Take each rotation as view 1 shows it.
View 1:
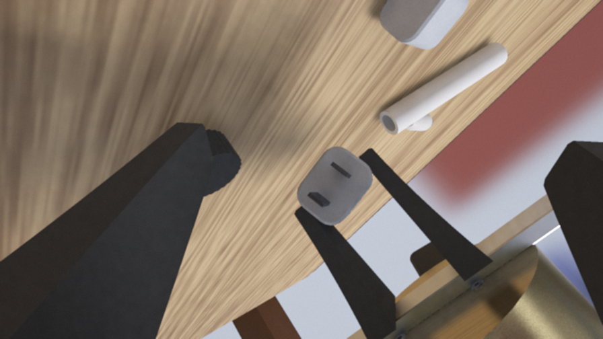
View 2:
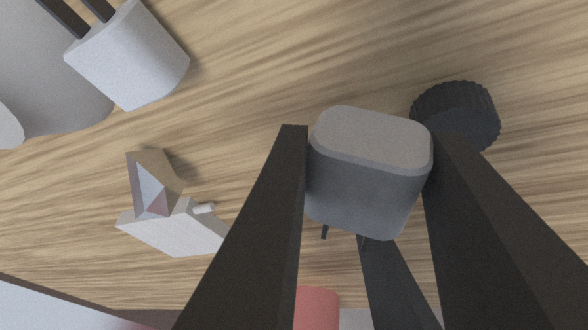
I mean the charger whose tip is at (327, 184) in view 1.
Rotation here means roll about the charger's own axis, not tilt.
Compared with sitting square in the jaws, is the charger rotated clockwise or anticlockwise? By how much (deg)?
anticlockwise, 12.7°
